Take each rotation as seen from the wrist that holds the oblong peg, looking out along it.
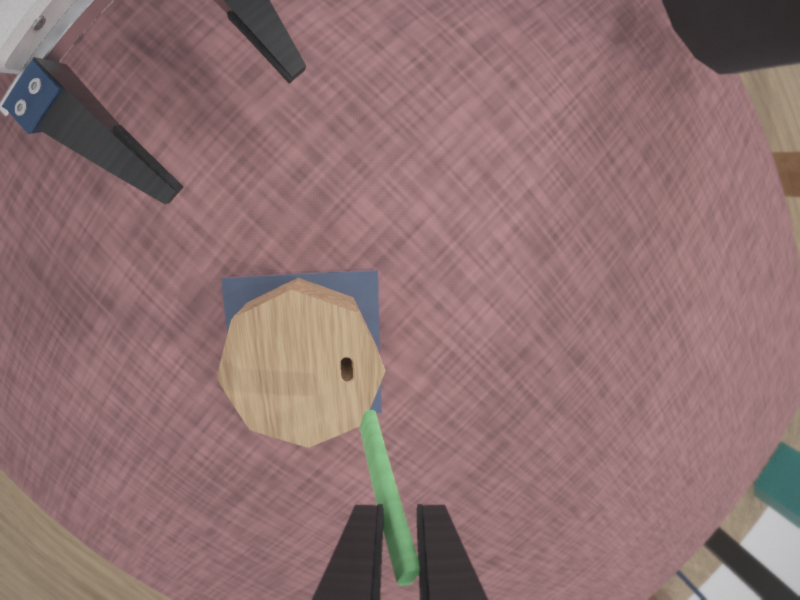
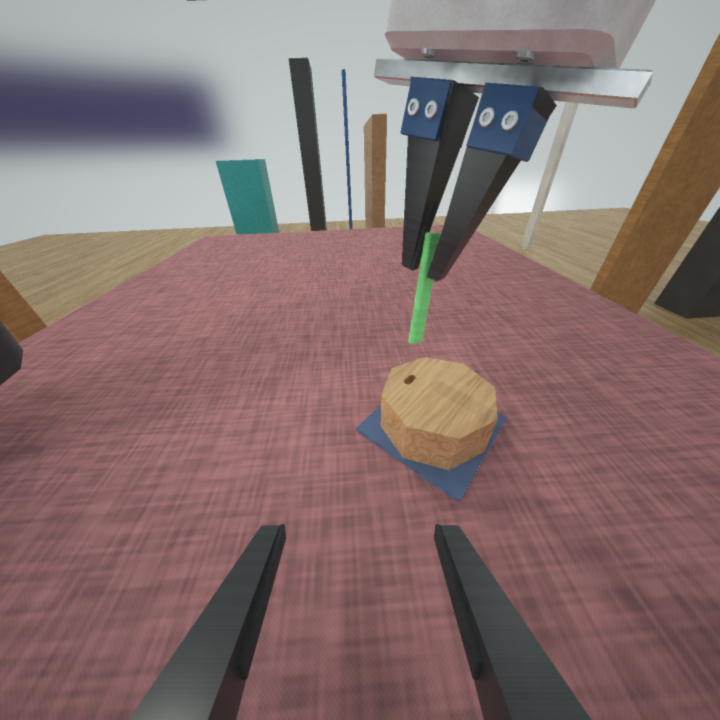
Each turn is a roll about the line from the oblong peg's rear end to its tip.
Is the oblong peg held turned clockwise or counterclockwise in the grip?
clockwise

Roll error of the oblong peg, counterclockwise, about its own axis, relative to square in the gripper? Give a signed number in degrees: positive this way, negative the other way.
-17
